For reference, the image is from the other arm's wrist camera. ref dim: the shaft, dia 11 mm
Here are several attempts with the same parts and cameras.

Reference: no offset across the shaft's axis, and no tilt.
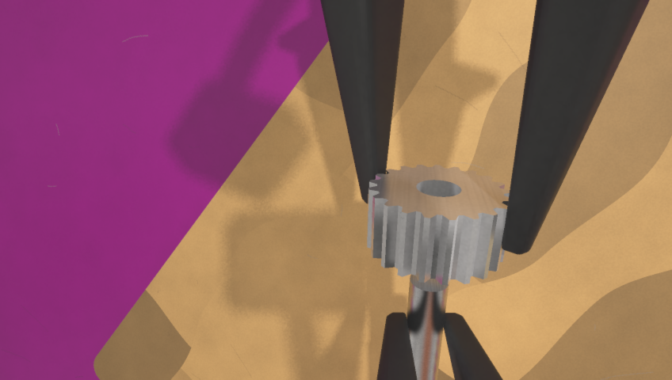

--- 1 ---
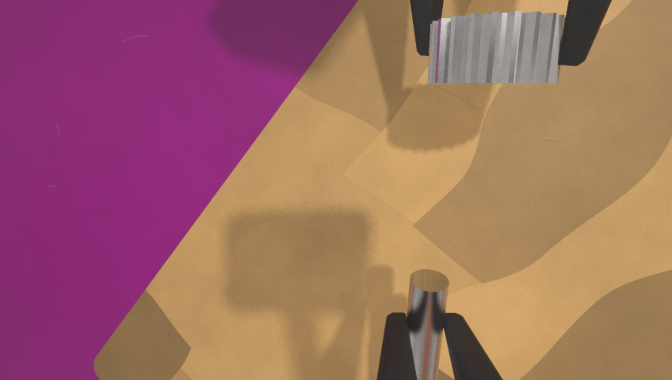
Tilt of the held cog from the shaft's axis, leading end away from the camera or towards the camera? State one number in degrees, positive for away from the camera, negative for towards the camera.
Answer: -8
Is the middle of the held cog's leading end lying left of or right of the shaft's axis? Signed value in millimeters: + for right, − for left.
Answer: 10
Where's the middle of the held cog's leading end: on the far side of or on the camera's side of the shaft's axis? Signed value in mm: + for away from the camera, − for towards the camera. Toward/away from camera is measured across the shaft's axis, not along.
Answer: 32
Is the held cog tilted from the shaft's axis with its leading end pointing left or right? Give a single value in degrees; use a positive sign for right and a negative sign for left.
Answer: 2
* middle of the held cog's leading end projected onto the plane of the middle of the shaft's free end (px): (468, 233)
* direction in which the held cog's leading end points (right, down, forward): [0.00, 0.97, 0.25]

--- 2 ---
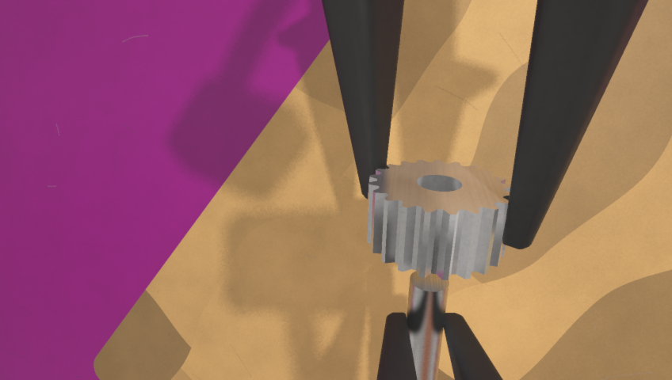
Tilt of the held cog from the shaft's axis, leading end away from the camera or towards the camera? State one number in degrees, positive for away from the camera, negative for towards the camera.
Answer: 0
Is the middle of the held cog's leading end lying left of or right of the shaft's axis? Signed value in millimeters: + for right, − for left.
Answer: 0
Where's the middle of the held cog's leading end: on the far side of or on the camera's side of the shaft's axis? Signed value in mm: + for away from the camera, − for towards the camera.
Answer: 0
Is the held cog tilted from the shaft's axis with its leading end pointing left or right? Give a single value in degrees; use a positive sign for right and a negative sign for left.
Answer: 0
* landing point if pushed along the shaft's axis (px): (429, 280)
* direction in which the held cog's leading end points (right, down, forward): [0.00, 0.92, 0.40]

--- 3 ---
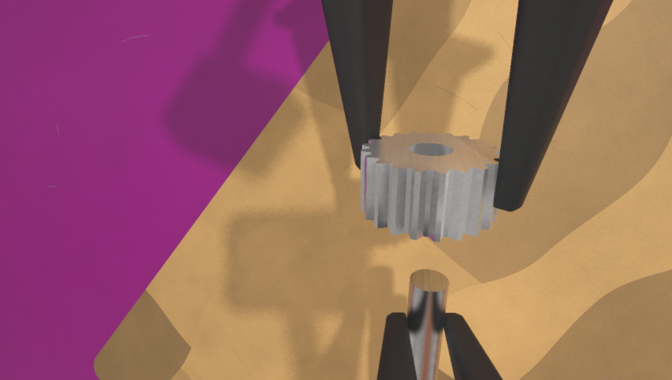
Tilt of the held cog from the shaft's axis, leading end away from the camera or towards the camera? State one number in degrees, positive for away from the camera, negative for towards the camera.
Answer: 0
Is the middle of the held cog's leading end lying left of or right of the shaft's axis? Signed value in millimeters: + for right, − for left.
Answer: -3
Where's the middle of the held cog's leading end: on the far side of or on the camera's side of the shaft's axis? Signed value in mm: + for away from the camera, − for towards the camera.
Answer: 4
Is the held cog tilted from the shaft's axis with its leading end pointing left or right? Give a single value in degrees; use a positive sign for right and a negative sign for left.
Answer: 1
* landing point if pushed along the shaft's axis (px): (420, 271)
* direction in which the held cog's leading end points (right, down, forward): [0.01, 0.92, 0.38]

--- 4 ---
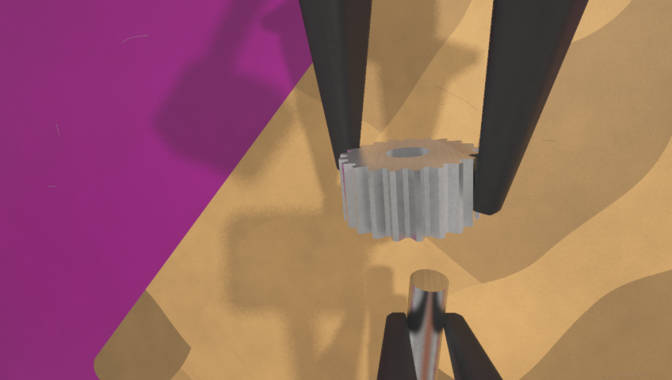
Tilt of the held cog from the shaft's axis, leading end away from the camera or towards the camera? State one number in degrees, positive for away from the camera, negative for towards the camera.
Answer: -4
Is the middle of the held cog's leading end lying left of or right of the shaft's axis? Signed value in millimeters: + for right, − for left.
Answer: -7
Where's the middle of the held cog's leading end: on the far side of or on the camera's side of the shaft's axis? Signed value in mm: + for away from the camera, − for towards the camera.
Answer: 2
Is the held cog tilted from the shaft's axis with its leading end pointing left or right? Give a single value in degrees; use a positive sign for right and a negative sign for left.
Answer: 6
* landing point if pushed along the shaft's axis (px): (405, 273)
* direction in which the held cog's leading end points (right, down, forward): [0.09, 0.95, 0.30]

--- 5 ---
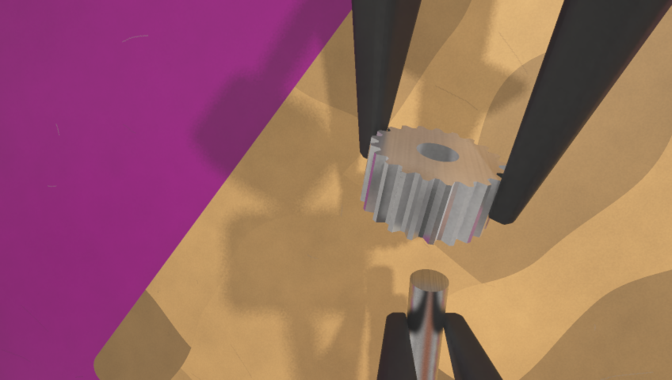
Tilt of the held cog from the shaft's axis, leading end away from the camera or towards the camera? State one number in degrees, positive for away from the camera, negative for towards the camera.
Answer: 5
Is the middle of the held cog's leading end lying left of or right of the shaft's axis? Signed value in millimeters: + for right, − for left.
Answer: -4
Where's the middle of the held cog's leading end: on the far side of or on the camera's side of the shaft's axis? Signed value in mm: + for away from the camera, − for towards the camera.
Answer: 8
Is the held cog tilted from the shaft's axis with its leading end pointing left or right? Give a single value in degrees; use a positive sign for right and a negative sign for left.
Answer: -9
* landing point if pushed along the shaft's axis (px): (417, 263)
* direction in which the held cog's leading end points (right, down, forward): [-0.13, 0.85, 0.50]

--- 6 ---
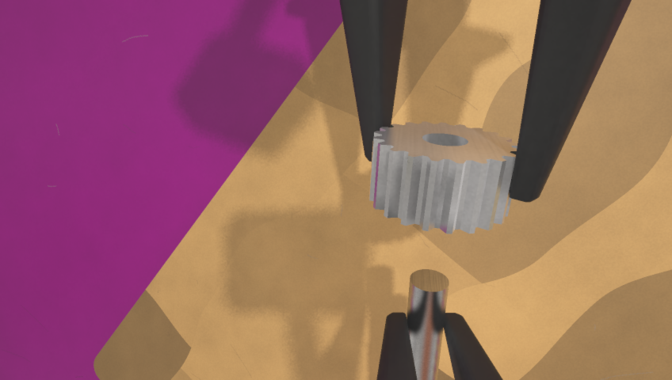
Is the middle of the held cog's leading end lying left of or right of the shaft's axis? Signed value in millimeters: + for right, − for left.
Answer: 0
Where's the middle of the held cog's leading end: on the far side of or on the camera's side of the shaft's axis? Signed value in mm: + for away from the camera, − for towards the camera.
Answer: 3
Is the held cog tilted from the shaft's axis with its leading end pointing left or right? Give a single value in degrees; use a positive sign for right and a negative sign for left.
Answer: -2
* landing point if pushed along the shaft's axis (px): (428, 274)
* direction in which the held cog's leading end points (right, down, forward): [-0.03, 0.92, 0.40]

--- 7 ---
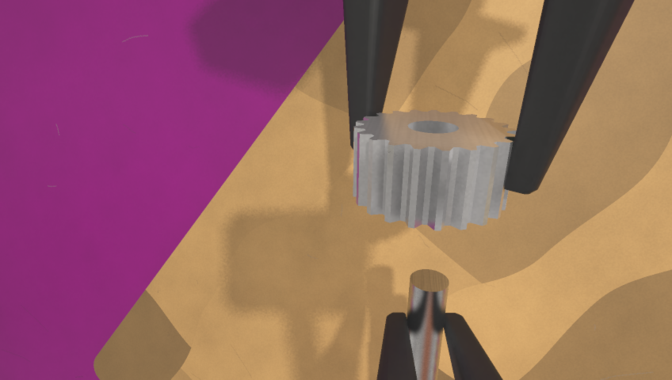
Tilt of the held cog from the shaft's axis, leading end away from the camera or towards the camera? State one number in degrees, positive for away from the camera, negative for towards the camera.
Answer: 0
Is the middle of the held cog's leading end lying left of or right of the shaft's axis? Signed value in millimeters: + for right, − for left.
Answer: -3
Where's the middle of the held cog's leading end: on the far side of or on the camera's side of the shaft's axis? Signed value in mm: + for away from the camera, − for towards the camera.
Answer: -7
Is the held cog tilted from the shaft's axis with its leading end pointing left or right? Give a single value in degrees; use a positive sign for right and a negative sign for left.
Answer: 0
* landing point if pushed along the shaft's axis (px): (418, 292)
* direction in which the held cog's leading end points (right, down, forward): [0.00, 0.92, 0.39]
